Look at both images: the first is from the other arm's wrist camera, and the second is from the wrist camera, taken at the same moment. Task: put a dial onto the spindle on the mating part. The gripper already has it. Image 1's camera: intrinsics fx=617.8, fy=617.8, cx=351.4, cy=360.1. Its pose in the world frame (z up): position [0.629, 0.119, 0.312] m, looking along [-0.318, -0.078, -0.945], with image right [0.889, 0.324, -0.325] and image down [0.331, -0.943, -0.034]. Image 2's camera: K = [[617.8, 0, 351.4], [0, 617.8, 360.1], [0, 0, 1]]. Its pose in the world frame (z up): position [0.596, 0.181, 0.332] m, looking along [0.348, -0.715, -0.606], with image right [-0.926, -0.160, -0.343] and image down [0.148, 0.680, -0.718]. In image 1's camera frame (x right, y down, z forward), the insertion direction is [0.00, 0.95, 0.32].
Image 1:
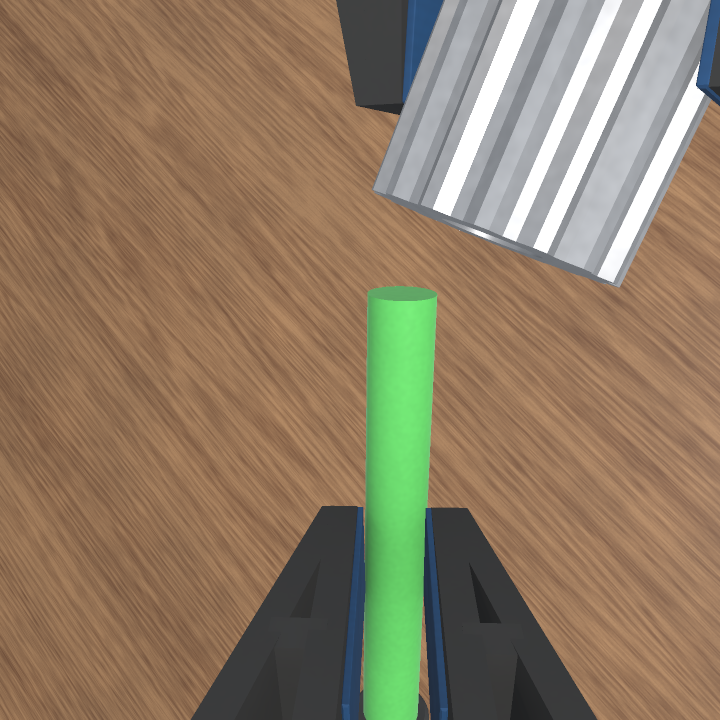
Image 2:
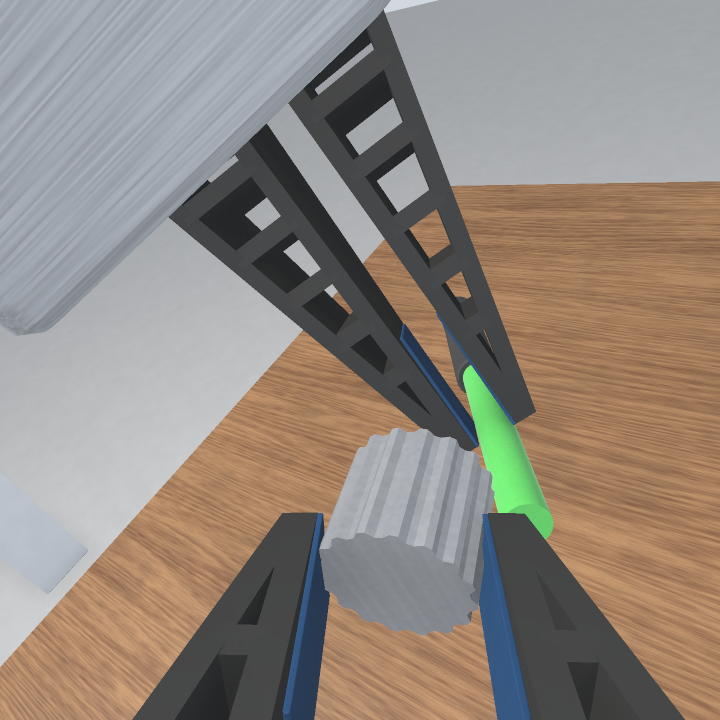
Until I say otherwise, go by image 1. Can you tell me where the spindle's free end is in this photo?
(402, 293)
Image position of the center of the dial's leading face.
(491, 238)
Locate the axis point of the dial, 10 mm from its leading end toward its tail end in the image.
(546, 111)
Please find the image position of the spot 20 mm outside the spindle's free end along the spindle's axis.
(407, 108)
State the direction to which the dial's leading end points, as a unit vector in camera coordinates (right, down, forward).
[-0.36, 0.91, 0.22]
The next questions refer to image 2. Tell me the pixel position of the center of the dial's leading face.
(422, 480)
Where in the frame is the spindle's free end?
(527, 525)
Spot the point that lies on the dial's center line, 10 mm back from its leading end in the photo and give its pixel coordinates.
(406, 537)
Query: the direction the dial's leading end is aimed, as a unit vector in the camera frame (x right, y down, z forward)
[0.28, -0.60, 0.75]
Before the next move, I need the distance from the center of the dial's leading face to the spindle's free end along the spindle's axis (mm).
9 mm
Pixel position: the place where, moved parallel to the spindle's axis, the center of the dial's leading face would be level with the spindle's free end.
(419, 448)
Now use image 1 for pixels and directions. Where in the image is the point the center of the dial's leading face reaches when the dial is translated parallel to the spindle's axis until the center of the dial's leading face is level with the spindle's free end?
(483, 350)
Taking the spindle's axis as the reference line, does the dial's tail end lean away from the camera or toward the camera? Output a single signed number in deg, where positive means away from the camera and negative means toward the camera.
8
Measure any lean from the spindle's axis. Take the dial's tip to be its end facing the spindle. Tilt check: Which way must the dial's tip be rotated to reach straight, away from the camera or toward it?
The tip must be rotated 8° away from the camera.
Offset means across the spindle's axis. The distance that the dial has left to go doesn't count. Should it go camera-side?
No.
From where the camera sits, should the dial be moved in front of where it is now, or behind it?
behind
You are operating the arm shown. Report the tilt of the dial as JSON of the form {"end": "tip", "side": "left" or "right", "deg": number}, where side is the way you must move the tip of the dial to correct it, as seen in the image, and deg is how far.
{"end": "tip", "side": "right", "deg": 20}
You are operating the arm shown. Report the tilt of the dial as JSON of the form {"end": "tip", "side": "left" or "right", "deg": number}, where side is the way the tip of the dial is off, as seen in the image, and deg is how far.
{"end": "tip", "side": "left", "deg": 20}
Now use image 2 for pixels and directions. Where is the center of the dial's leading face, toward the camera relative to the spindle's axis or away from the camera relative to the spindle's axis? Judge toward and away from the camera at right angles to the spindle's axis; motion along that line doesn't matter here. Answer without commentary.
toward
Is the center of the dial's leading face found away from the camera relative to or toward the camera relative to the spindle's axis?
toward
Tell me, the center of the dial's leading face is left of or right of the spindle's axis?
left
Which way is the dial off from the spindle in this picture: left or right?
left
